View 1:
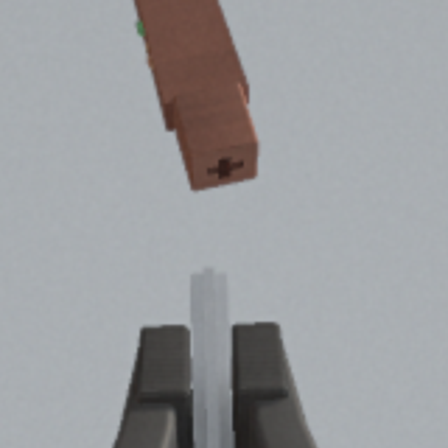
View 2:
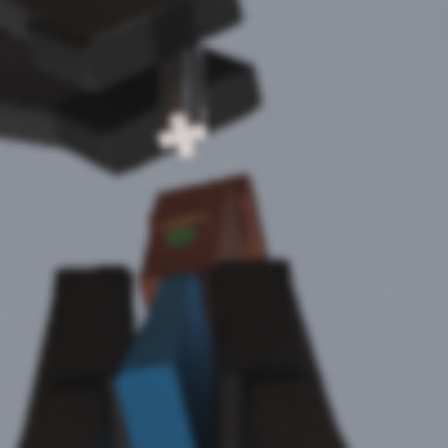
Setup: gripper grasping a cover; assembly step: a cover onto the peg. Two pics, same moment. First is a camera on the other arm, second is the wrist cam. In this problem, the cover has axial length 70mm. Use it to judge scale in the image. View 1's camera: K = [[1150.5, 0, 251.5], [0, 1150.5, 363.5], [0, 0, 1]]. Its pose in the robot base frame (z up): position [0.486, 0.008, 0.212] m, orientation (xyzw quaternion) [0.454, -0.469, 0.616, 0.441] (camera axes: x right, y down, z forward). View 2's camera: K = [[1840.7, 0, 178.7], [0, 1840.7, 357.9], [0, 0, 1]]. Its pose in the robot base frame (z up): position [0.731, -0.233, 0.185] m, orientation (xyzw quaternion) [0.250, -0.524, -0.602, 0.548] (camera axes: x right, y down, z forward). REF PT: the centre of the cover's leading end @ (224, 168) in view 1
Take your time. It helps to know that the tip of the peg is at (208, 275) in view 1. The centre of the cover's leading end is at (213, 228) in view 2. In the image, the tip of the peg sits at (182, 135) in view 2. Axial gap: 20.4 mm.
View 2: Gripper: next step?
Swing the cover's tail end 3.8 deg right and 12.1 deg to the far side, pivoting on its leading end. Move the cover 3 mm left and 2 mm to the near side. Then push it straight on.
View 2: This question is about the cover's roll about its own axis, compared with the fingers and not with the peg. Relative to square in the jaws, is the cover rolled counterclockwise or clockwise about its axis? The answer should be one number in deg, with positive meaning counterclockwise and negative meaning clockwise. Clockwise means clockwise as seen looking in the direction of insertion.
11.0
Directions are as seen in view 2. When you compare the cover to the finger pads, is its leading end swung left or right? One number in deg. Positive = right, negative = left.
4.8
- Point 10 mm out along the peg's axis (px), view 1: (206, 217)
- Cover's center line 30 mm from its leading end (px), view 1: (179, 17)
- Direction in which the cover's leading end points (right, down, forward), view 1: [0.26, 0.90, -0.36]
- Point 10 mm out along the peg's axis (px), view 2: (182, 170)
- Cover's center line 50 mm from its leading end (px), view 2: (183, 372)
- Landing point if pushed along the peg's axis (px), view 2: (210, 153)
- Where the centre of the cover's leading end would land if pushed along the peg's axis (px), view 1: (229, 283)
